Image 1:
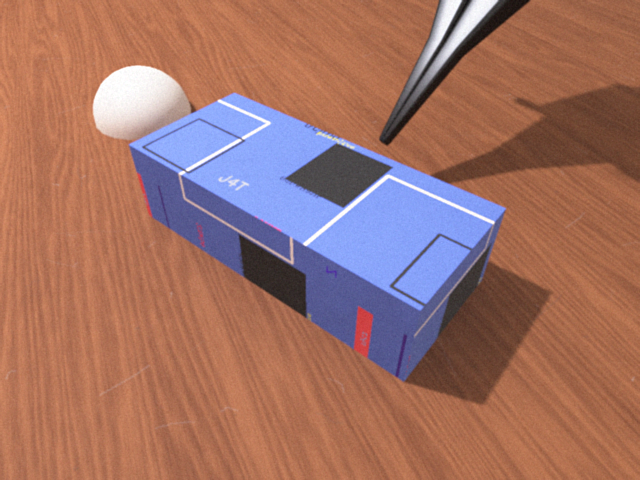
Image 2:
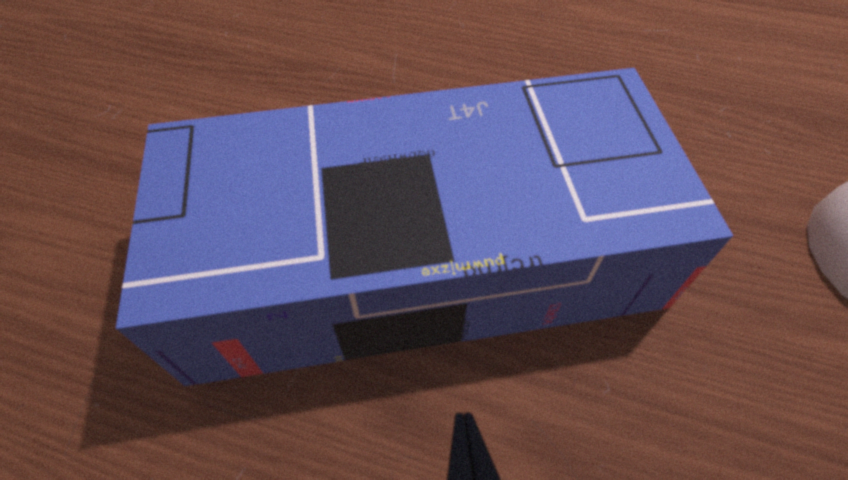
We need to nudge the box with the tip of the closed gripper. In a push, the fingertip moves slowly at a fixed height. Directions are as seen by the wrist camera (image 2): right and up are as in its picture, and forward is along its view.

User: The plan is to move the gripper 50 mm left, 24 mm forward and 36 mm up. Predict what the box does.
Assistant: It slides, and turns clockwise by about 15° (seen from above).
